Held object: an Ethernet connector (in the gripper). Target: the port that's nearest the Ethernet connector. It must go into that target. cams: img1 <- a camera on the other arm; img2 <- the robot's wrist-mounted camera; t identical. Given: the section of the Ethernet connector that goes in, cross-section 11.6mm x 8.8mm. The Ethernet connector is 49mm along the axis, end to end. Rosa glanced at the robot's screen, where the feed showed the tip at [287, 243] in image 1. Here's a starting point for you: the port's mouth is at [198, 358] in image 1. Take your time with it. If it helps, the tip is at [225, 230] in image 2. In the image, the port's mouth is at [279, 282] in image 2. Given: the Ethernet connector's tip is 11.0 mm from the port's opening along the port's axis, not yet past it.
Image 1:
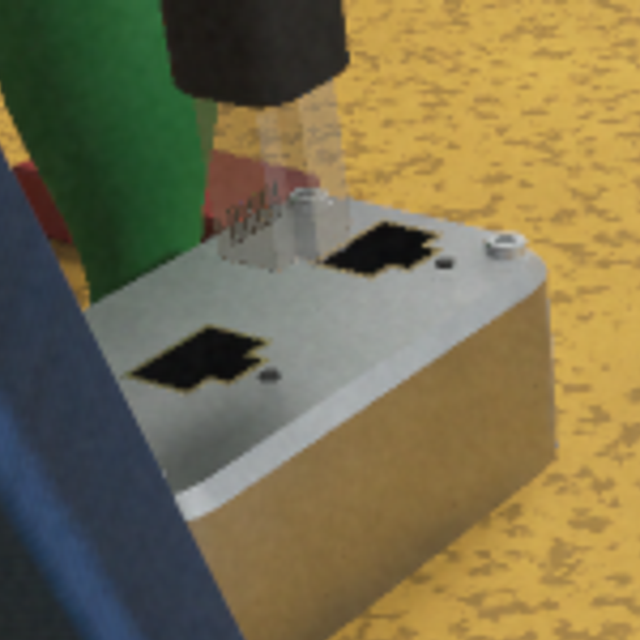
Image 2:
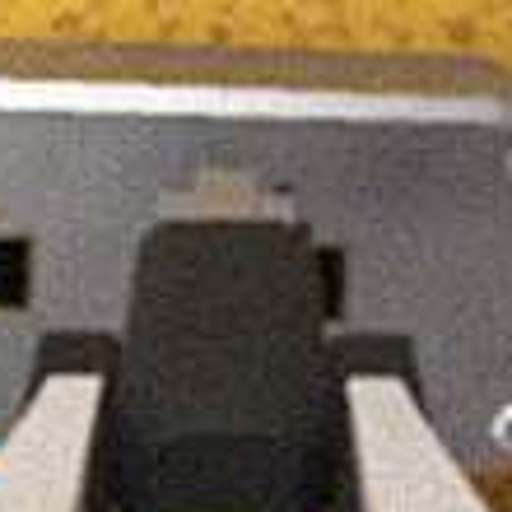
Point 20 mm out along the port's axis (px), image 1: [163, 149]

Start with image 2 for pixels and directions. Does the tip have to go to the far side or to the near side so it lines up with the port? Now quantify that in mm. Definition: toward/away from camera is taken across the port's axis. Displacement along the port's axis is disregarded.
8.6 mm to the far side

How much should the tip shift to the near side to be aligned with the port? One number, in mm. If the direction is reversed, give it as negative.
-8.6
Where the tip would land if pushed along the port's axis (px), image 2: [225, 193]

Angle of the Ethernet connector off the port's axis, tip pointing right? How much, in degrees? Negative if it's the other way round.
0
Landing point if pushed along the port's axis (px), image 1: [301, 355]
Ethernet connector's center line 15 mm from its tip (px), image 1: [263, 78]

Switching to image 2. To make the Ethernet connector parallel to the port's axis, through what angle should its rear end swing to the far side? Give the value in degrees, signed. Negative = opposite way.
-1
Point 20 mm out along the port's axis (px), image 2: [286, 365]

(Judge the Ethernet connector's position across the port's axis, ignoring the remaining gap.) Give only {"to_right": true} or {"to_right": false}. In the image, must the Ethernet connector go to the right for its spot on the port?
{"to_right": true}

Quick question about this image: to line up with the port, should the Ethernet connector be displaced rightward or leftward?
It should be displaced rightward.

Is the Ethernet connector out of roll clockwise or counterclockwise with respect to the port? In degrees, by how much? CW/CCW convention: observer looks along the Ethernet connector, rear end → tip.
1° counterclockwise
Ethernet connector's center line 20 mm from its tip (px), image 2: [224, 316]

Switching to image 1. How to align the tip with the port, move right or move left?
Left

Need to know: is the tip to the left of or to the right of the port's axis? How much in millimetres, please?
9.7 mm right
